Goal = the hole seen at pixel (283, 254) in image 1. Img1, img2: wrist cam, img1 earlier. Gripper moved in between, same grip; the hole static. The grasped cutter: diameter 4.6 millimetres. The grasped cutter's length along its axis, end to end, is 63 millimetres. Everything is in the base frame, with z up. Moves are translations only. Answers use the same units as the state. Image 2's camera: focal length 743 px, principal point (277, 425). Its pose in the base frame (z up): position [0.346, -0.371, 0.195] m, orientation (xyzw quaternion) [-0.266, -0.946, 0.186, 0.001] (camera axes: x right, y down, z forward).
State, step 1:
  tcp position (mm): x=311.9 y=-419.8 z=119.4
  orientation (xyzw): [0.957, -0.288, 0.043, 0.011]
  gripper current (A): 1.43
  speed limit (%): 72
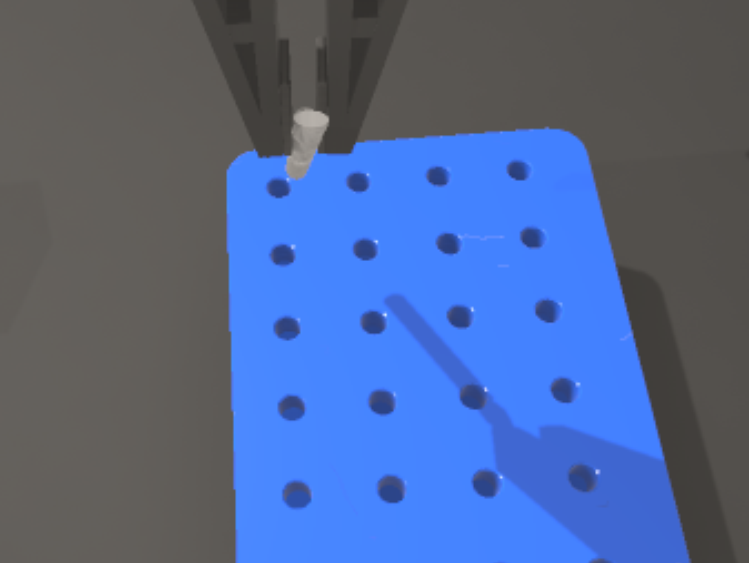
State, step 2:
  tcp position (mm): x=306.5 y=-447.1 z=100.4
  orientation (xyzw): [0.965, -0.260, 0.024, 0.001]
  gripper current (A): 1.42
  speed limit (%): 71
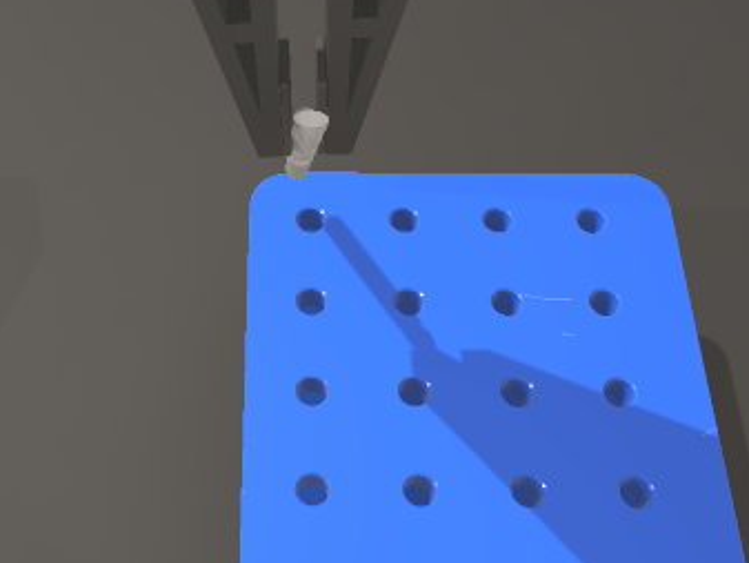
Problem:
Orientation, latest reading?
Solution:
[0.965, -0.260, 0.024, 0.001]
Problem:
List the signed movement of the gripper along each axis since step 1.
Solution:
x=-5.4 y=-27.3 z=-19.0
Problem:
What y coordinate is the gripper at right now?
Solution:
-447.1
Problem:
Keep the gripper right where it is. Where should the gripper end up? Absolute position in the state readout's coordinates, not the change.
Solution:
x=306.5 y=-447.1 z=100.4
